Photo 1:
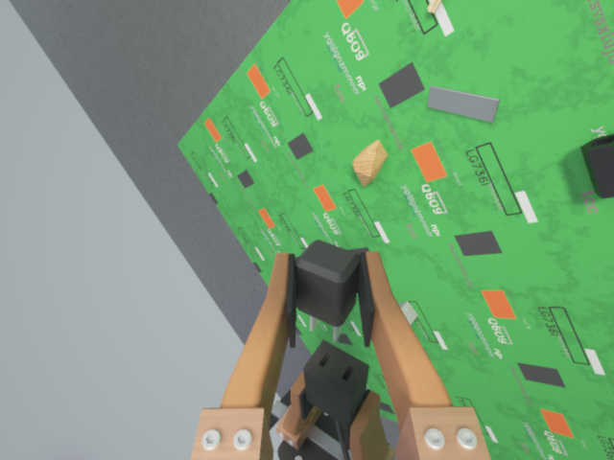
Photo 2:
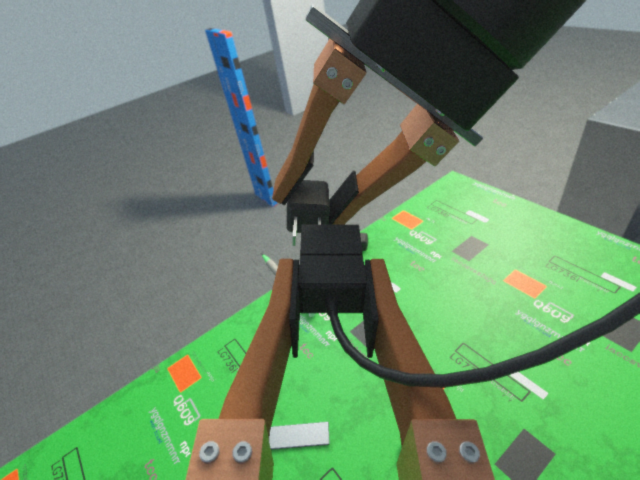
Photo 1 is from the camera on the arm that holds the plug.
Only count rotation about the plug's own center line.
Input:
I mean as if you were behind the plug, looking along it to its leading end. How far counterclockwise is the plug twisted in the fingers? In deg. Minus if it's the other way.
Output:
-30
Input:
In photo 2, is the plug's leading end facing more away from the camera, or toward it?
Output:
Toward
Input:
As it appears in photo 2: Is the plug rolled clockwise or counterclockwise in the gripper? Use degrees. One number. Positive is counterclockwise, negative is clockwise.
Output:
30
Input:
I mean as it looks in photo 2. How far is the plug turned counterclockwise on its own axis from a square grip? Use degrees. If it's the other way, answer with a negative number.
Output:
30
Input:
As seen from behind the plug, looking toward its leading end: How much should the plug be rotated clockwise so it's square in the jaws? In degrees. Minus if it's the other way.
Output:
-30
